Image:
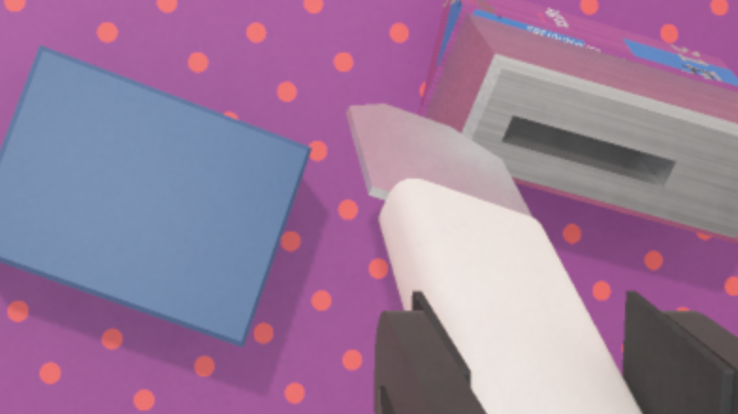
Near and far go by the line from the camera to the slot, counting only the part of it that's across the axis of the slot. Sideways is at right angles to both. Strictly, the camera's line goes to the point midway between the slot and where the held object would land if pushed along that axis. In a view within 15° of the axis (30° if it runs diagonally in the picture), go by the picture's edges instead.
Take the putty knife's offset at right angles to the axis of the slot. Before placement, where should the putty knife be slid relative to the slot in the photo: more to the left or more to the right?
It should be slid more to the right.
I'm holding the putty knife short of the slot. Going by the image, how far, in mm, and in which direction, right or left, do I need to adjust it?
21.5 mm, right
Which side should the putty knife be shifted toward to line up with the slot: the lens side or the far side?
the far side
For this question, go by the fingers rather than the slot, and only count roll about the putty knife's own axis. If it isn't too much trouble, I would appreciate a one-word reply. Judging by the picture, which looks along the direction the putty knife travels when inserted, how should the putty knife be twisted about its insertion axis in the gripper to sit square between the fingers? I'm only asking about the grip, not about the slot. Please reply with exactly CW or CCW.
CCW
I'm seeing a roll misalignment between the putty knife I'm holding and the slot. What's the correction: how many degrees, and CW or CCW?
3° CCW
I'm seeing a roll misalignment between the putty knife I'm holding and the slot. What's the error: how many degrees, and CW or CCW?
3° CW
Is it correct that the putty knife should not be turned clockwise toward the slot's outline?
Yes
